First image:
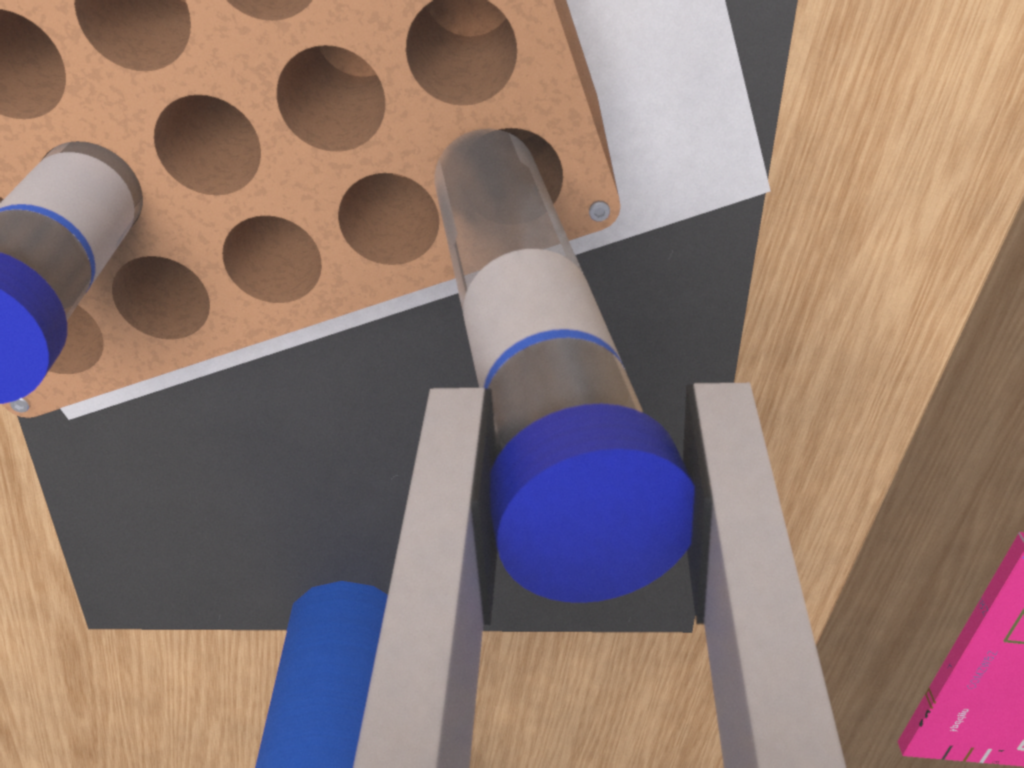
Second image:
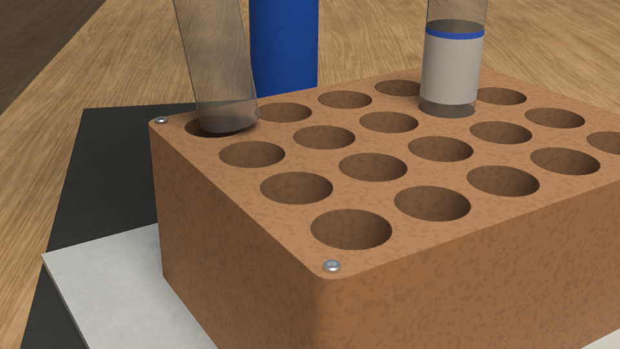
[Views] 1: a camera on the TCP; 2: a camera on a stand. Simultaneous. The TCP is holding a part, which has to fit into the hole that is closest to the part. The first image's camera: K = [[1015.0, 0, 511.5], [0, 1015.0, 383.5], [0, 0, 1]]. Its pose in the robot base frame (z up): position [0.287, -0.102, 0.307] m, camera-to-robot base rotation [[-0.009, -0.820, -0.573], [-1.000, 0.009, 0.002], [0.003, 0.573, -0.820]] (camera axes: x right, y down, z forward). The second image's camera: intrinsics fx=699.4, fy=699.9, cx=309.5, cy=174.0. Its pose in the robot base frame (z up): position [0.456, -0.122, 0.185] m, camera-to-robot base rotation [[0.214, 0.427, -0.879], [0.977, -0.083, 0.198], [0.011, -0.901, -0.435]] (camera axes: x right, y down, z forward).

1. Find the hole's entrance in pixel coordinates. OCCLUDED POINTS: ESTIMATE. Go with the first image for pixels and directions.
(511, 177)
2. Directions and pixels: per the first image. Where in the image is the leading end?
(484, 176)
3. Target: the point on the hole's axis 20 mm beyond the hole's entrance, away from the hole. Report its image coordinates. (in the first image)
(511, 213)
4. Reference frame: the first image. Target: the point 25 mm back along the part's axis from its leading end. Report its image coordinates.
(499, 222)
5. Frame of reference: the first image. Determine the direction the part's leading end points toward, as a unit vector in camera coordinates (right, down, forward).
[-0.15, -0.57, 0.81]
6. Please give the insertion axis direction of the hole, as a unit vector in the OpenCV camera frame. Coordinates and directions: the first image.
[0.00, -0.57, 0.82]
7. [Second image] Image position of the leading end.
(230, 122)
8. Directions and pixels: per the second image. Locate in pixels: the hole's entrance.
(215, 126)
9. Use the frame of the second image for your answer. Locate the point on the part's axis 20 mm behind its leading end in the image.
(221, 76)
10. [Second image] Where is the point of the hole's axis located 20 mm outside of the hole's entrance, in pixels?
(212, 79)
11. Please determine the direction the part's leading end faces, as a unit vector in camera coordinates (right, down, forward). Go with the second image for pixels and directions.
[0.14, 0.88, 0.45]
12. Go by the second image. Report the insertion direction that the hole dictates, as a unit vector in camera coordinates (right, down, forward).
[-0.01, 0.90, 0.43]
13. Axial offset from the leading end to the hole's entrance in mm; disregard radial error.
1.8 mm
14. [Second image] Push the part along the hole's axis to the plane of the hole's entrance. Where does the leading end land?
(231, 126)
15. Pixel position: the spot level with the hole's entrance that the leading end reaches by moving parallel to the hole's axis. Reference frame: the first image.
(485, 173)
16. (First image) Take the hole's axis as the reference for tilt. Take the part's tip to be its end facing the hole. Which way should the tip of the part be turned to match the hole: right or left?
Right
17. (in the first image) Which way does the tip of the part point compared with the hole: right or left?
Left
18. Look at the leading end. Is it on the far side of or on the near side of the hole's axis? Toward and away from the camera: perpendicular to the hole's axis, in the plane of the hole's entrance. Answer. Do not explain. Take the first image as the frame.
near side
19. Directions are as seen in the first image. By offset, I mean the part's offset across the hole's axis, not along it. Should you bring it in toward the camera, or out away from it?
Out away from it
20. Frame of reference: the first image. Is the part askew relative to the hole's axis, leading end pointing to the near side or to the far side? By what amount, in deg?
0°
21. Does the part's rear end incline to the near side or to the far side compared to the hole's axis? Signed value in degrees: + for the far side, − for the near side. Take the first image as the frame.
0
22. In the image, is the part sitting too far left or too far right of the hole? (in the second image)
Right
